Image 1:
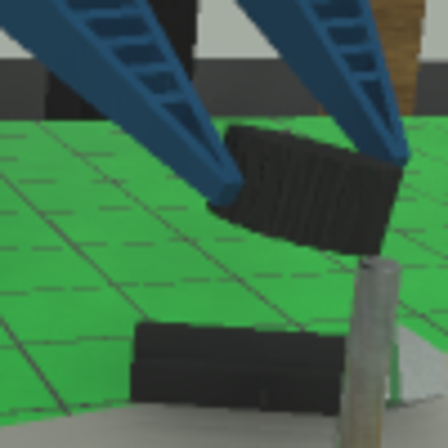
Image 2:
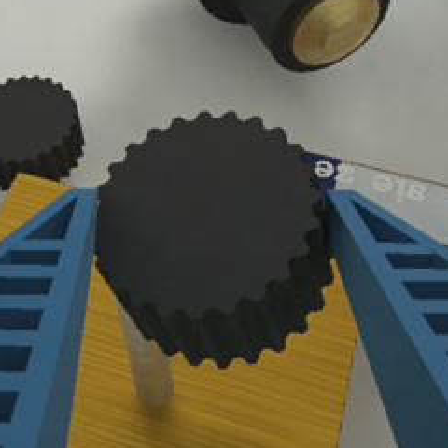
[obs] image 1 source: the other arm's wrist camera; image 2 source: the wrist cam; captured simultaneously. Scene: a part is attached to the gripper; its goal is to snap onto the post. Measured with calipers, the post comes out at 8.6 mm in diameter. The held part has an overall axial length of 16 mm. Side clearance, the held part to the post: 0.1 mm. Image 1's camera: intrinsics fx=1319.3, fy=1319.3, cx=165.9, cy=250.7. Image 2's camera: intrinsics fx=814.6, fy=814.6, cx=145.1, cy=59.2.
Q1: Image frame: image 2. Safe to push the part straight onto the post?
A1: Not yet. Swing the part's rear end 12.1° right, pivoting on its bottom. Move the part 15.0 mm left and 8.6 mm farther from the camera. Then slide it straight on.

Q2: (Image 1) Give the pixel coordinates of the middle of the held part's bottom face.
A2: (292, 230)

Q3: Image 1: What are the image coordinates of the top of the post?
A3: (379, 261)

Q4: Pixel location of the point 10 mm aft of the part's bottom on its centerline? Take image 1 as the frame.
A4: (306, 178)

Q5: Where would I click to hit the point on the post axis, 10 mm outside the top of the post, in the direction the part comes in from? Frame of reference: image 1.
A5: (386, 211)

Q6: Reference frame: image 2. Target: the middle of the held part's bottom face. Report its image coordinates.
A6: (224, 260)

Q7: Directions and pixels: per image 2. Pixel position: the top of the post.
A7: (128, 240)

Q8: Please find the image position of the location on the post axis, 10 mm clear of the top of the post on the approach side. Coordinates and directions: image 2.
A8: (122, 207)

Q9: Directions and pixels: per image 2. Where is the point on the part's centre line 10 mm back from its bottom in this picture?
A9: (210, 227)

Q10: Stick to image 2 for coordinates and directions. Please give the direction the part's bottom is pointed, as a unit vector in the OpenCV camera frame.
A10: [0.28, 0.66, 0.70]

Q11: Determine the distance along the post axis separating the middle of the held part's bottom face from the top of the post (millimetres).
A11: 5.6

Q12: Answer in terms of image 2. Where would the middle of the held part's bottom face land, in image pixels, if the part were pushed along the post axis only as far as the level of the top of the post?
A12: (225, 278)

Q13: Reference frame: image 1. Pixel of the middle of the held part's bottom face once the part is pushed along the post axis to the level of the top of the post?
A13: (289, 258)
